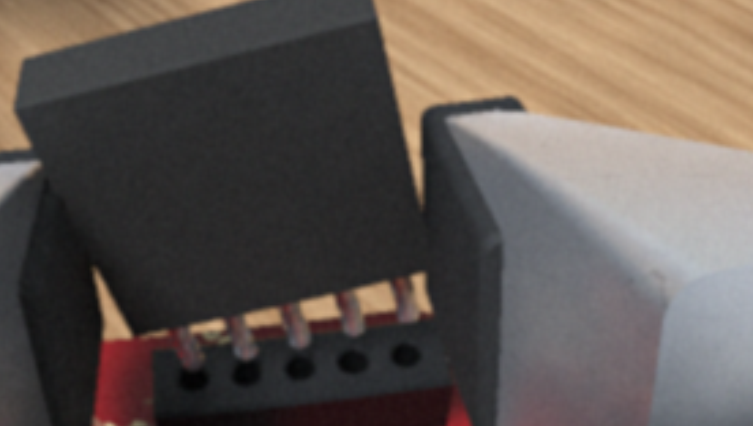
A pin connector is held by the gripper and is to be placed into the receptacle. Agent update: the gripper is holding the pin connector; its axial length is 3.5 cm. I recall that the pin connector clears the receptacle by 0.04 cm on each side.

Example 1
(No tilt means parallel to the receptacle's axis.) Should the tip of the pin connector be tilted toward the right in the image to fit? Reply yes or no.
no
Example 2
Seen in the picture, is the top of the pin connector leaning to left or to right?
left
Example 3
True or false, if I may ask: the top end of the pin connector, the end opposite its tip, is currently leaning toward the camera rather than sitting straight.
False
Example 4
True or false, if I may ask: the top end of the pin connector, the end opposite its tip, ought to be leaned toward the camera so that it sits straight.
True
